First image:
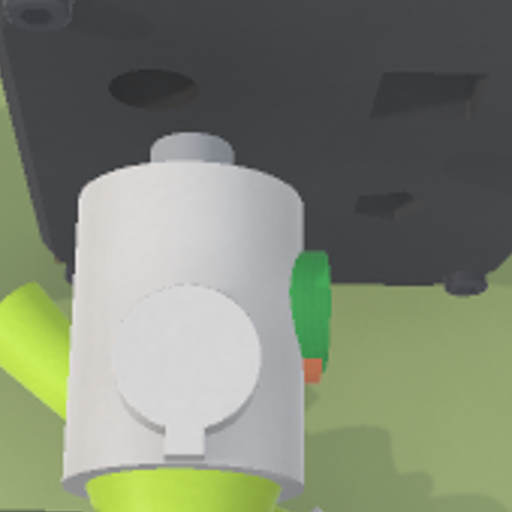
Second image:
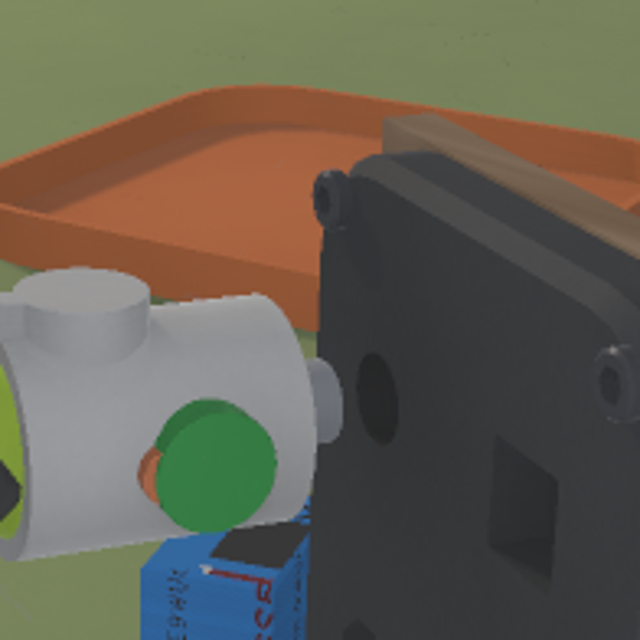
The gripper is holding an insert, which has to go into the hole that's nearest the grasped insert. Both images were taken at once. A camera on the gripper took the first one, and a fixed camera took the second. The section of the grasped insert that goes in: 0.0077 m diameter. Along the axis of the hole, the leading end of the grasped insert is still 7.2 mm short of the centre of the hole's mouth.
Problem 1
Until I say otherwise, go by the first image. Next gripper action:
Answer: Shift the insert 3.8 mm left and 2.4 mm to the far side. Then guide it straight in.
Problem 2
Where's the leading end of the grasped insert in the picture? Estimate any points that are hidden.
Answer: (192, 149)
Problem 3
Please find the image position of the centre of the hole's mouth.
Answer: (154, 90)
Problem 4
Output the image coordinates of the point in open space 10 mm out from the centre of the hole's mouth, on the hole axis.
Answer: (150, 185)
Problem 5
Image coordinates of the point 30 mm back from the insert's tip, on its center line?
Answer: (184, 472)
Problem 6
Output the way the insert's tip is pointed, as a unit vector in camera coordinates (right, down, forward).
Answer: [0.01, -0.92, 0.40]
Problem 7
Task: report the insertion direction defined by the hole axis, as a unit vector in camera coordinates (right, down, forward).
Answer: [0.01, -0.92, 0.40]
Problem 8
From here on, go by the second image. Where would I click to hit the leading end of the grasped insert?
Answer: (325, 399)
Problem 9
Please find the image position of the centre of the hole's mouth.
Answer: (377, 399)
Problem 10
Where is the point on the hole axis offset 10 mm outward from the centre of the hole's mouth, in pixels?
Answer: (279, 412)
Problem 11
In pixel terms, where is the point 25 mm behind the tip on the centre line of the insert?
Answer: (64, 434)
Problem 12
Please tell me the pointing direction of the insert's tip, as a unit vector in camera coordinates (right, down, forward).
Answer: [0.95, -0.10, 0.31]
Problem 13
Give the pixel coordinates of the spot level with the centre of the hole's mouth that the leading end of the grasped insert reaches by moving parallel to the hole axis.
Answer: (397, 390)
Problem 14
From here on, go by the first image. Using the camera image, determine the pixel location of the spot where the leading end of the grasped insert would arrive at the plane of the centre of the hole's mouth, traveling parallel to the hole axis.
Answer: (193, 80)
